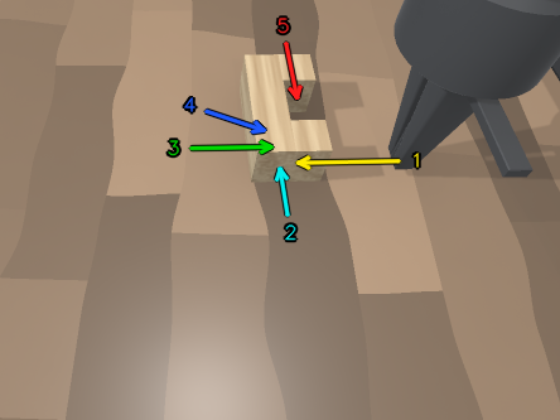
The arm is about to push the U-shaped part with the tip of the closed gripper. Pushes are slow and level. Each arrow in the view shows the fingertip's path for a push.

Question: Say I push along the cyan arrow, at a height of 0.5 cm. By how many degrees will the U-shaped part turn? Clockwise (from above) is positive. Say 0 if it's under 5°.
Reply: 0
